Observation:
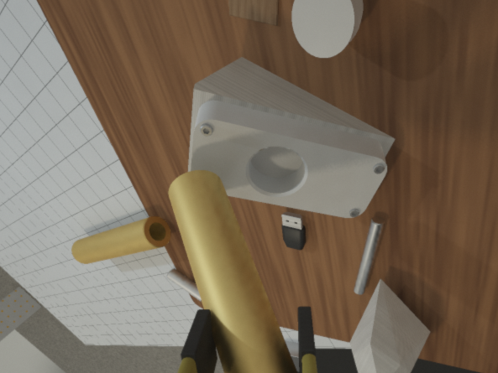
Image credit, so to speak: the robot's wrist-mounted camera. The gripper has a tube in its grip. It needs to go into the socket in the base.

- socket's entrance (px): (276, 173)
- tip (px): (196, 190)
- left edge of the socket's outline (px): (248, 169)
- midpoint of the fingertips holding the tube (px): (256, 333)
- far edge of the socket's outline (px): (272, 194)
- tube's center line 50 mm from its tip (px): (226, 274)
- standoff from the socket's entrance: 10.0 mm
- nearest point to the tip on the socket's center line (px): (276, 186)
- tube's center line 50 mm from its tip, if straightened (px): (181, 271)
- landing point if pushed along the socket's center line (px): (198, 177)
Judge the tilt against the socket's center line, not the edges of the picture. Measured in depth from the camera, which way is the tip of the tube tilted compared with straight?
Toward the camera
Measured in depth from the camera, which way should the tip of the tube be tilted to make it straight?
Away from the camera
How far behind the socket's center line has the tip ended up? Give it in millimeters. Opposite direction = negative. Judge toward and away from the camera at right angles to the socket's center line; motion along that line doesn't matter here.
9.0
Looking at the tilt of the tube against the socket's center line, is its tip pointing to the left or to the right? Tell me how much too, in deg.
left, 21°
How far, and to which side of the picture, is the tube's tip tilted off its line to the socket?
21° to the left
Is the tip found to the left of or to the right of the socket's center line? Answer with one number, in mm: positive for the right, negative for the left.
-38.5
